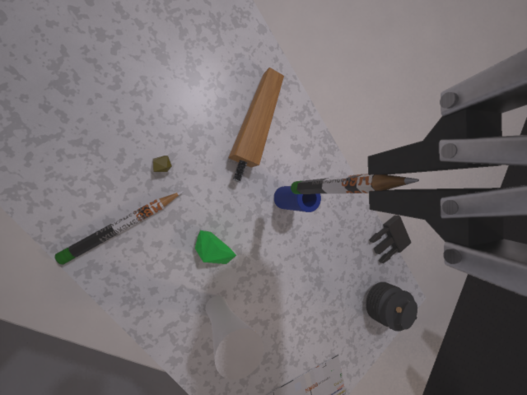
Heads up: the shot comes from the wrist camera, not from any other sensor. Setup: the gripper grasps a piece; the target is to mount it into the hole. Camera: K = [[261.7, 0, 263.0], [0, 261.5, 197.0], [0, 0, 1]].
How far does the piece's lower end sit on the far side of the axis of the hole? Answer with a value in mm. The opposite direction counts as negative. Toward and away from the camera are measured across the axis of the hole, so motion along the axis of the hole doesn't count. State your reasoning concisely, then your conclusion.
Leading end at (296, 187), hole at (309, 198)
Gap along the axis ≈ 16.6 mm
Pushed straight in, it lands at (286, 188)
Its miss has a component of 23.7 px towards the camera
Scale that way ≈ 1.08 px/mm
Offset = 23.7 / 1.08 = 21.9 mm
Answer: -21.9
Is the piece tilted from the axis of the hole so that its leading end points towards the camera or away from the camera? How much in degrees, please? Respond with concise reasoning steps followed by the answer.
Leading end at (296, 187)
50 mm back along its center line: (336, 185)
If it were straight, that would be at (338, 186)
The difference has a component of 2.0 px towards the camera
At about 1.46 px/mm, that's 2.0 / 1.46 = 1.4 mm
Its tail end leans asin(1.4 / 50) = 2° that way, so its leading end points away from the camera
Answer: Away, 2°
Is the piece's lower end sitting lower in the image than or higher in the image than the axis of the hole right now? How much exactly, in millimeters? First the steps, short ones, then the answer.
Leading end at (296, 187), hole at (309, 198)
Gap along the axis ≈ 16.6 mm
Pushed straight in, it lands at (286, 188)
Its miss has a component of 10.4 px up in the image
Scale that way ≈ 1.22 px/mm
Offset = 10.4 / 1.22 = 8.5 mm
Answer: Higher, 8.5 mm
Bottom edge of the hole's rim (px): (309, 207)
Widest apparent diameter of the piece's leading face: 10 px
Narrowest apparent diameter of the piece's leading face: 9 px
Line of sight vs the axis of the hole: 32°
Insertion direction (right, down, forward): [-0.37, -0.02, 0.93]
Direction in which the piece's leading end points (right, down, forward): [-0.34, -0.01, 0.94]
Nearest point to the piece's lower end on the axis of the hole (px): (321, 199)
